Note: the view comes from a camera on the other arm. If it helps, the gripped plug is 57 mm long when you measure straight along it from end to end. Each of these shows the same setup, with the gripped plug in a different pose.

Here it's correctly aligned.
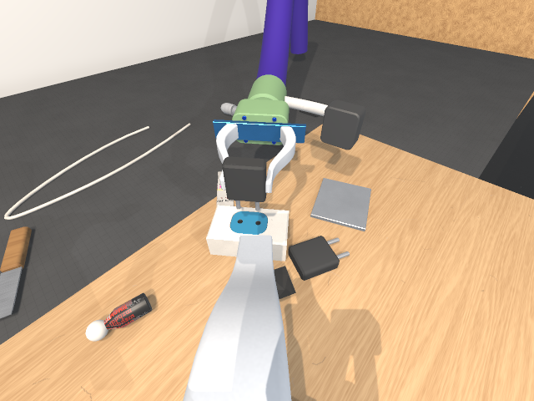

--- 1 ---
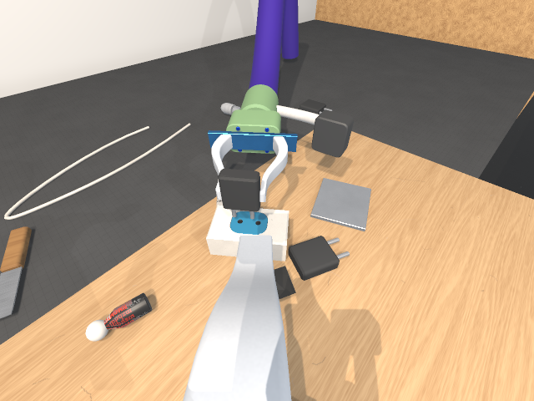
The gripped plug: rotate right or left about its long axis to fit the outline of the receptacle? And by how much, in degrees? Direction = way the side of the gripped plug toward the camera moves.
right, 1°
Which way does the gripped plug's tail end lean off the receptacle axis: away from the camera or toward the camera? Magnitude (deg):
0°
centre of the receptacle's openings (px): (249, 222)
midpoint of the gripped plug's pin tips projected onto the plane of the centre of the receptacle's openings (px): (243, 220)

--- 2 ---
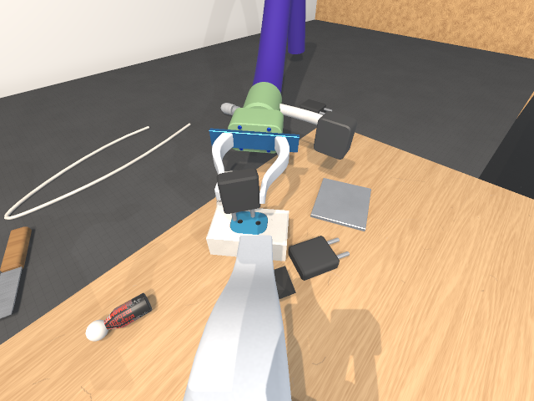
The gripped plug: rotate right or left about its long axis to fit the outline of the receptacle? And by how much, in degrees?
left, 19°
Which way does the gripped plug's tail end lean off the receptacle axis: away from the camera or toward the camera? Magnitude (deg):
0°
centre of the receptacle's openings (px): (249, 222)
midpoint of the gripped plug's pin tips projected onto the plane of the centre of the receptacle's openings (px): (244, 221)

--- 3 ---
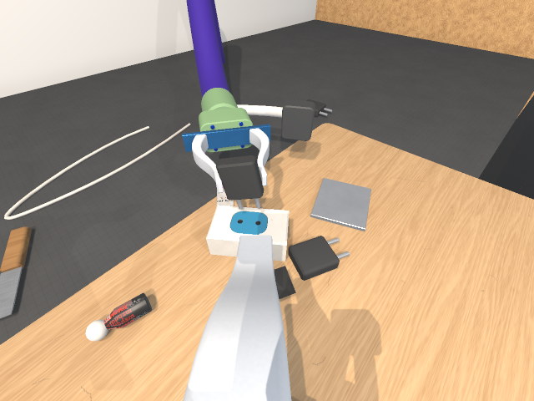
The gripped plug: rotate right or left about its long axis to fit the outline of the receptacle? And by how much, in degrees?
0°
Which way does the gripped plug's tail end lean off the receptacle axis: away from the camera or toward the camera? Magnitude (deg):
away, 7°
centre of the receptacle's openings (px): (249, 222)
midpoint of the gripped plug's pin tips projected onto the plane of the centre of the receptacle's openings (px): (250, 215)

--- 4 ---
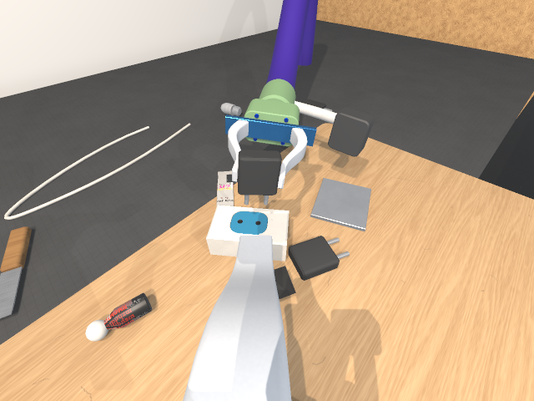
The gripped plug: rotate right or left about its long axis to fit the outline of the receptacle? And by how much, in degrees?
left, 11°
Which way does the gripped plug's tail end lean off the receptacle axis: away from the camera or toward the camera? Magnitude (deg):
away, 2°
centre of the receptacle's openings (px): (249, 222)
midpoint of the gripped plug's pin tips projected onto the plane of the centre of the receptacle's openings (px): (256, 220)

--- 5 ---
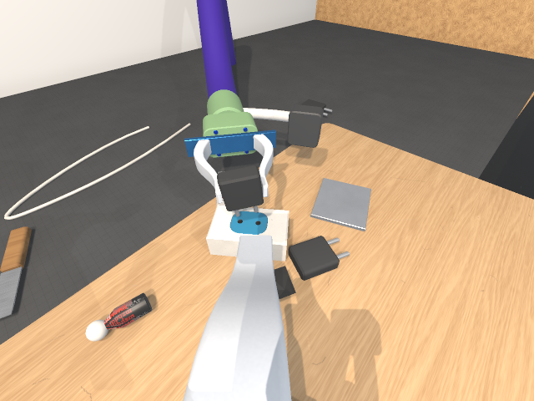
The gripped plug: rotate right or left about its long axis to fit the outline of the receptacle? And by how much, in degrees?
left, 18°
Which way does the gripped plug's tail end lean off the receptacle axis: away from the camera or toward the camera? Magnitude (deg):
toward, 6°
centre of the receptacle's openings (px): (249, 222)
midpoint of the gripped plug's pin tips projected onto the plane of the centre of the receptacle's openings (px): (247, 220)

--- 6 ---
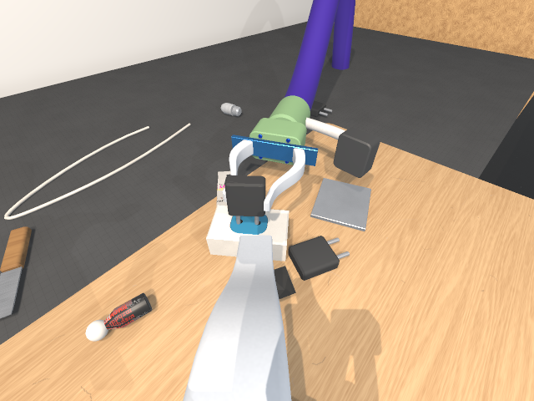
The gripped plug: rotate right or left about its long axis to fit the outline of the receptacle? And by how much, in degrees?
left, 4°
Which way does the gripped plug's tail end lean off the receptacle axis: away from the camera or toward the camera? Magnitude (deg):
away, 2°
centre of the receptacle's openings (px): (249, 222)
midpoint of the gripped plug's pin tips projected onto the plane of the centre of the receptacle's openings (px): (247, 223)

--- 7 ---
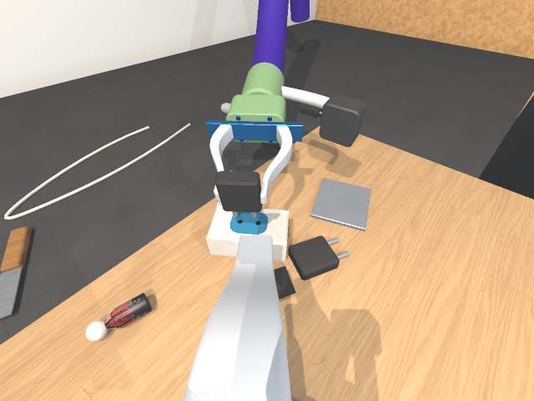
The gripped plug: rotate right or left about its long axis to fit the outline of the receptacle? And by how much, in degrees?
left, 1°
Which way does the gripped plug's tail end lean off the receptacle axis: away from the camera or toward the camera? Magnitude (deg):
toward, 7°
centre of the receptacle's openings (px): (249, 222)
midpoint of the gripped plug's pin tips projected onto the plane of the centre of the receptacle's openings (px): (245, 226)
